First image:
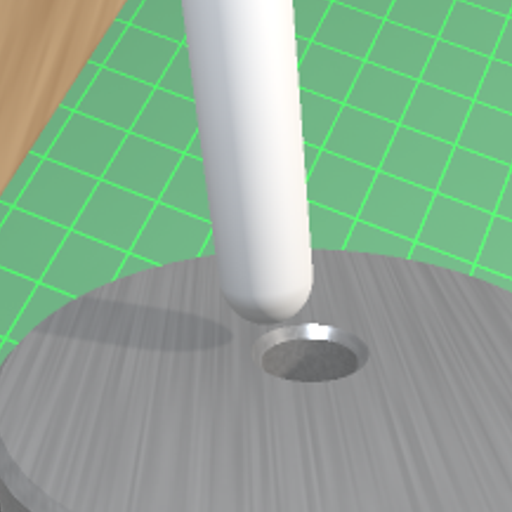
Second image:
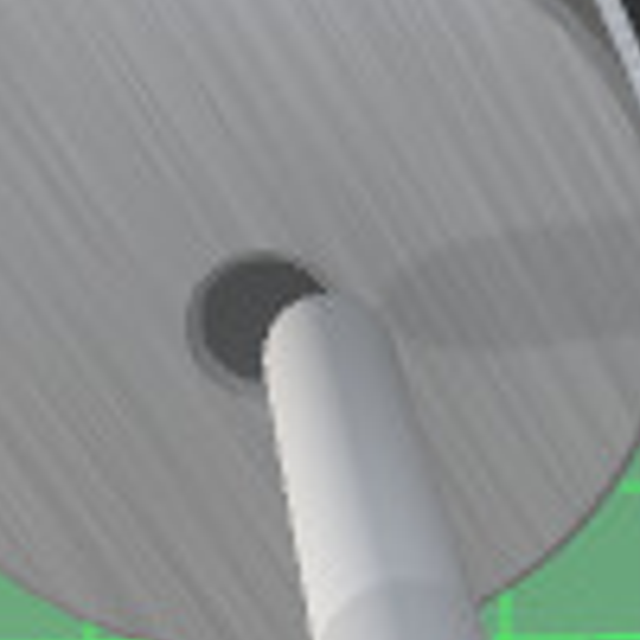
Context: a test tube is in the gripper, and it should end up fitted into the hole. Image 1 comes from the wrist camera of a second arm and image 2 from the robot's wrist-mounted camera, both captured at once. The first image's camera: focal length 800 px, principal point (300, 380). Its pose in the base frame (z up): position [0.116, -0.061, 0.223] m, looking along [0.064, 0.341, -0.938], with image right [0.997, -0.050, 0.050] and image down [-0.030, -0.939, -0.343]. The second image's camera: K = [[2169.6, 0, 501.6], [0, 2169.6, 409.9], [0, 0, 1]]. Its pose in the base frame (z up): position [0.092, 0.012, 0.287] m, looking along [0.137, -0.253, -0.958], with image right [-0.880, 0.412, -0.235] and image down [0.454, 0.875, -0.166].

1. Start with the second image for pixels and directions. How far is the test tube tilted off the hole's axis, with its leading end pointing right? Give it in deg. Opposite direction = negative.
-5

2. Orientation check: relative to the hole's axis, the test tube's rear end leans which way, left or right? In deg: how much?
Right, 5°

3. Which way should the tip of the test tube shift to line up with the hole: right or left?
Left

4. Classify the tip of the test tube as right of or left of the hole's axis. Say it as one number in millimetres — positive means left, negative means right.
-3.6
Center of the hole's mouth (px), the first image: (309, 351)
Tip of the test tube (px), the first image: (270, 319)
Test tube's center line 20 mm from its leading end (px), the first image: (246, 85)
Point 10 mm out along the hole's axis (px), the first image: (311, 247)
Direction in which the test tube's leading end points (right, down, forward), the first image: [0.08, 0.88, 0.48]
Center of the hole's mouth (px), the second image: (268, 327)
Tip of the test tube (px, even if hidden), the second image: (323, 333)
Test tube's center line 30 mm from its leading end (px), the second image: (379, 559)
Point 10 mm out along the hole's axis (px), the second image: (264, 391)
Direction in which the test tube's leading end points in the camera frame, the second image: [-0.17, -0.42, 0.89]
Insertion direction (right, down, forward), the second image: [-0.08, -0.42, 0.90]
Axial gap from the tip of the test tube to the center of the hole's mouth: 2.8 mm
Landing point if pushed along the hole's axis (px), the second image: (323, 316)
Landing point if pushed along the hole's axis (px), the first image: (270, 346)
